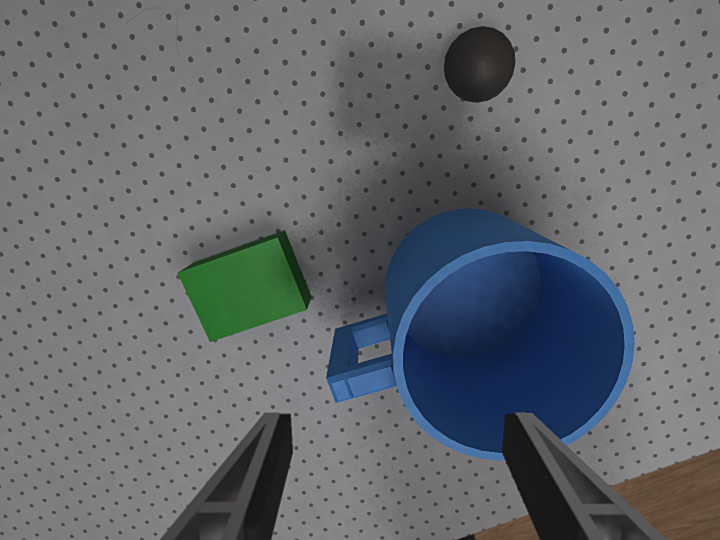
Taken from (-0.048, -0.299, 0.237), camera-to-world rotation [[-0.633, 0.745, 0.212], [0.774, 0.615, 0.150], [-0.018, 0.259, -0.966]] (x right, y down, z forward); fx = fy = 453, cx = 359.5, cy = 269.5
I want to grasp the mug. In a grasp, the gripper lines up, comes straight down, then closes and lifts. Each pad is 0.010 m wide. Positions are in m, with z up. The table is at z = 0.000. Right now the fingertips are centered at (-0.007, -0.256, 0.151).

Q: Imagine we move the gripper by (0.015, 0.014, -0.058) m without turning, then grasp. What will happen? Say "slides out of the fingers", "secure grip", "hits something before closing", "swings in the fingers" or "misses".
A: misses

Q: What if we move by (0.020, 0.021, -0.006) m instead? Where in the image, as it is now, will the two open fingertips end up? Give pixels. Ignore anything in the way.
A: (314, 520) and (500, 521)

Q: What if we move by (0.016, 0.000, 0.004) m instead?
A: (244, 493) and (454, 494)

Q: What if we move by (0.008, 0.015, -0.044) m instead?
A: (336, 392) and (478, 392)
